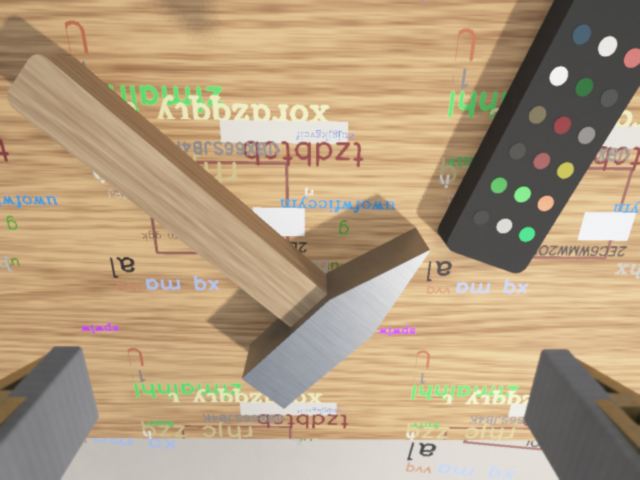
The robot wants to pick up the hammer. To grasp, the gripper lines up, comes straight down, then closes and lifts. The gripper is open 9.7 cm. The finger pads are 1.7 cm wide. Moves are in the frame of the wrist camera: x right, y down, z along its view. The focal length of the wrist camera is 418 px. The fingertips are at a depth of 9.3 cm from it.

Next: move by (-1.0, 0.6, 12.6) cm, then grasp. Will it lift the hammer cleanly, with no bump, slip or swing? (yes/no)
yes
